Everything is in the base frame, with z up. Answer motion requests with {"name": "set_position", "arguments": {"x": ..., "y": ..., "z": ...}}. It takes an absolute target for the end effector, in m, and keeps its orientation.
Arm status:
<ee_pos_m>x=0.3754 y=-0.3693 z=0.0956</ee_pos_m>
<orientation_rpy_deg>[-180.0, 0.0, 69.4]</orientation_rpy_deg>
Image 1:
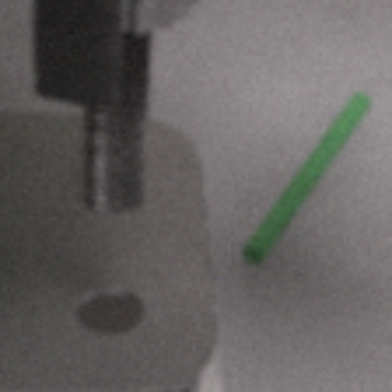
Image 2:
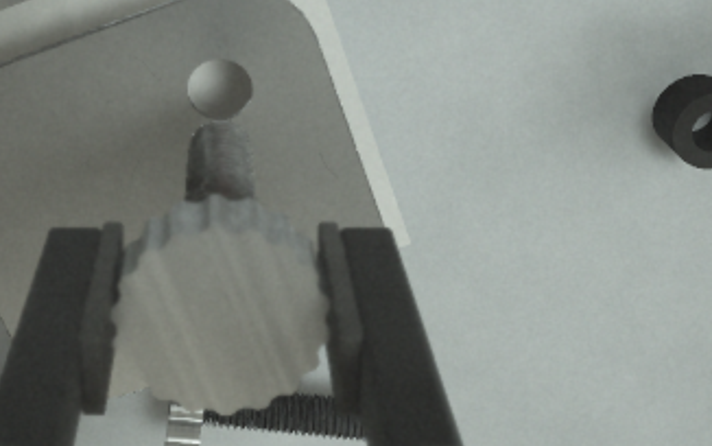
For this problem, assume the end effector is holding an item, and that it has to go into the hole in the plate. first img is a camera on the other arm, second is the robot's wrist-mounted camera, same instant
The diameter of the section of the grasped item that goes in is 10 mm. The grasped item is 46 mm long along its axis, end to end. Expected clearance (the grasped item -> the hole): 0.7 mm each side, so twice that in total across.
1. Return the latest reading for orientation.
[-180.0, 0.0, 69.4]

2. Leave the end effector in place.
{"name": "set_position", "arguments": {"x": 0.3754, "y": -0.3693, "z": 0.0956}}
